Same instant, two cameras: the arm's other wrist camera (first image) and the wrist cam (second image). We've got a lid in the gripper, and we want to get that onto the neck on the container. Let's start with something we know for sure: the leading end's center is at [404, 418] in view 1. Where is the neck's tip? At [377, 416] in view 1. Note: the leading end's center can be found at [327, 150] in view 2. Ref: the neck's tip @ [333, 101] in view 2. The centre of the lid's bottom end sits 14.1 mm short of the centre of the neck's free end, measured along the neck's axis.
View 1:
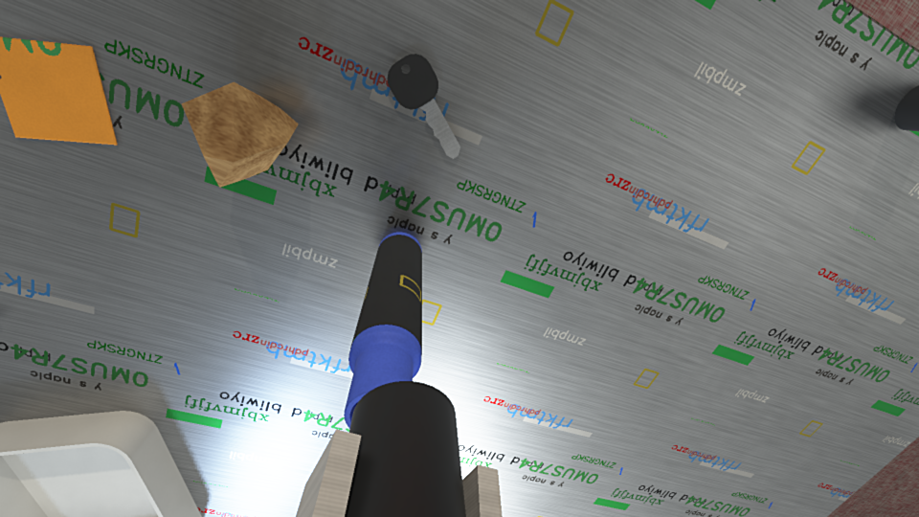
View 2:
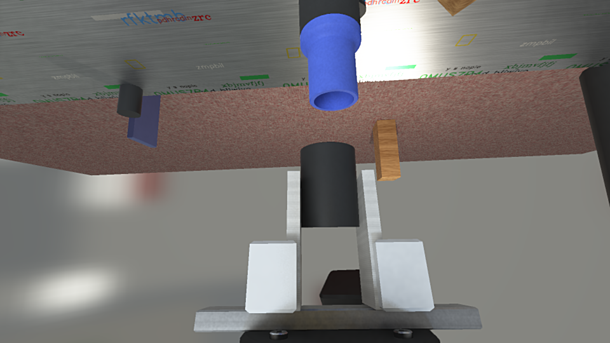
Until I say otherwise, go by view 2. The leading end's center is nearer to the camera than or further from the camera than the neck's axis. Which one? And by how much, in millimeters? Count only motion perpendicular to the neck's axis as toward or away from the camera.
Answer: 15.5 mm further

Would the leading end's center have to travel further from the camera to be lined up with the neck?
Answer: No

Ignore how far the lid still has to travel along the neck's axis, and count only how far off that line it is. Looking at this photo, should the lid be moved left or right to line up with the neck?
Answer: It should be moved right.

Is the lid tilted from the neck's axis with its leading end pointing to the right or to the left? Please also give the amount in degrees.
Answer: 0.7 degrees right

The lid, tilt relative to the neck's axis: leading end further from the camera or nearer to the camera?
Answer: Further

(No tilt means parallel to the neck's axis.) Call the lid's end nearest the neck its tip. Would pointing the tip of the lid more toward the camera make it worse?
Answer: No
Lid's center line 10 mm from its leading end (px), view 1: [402, 460]
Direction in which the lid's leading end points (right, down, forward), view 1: [-0.09, -0.44, 0.89]
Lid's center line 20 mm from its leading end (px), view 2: [328, 198]
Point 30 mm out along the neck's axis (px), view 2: [338, 182]
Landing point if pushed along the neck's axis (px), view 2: [325, 118]
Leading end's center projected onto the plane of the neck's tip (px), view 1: [407, 374]

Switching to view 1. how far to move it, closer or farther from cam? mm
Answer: farther, 14.5 mm
